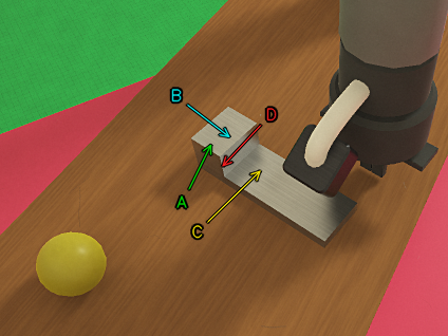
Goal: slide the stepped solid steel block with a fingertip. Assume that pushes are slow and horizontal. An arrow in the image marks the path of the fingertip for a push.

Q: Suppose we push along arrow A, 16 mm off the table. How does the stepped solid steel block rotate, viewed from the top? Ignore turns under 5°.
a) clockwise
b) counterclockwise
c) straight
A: a
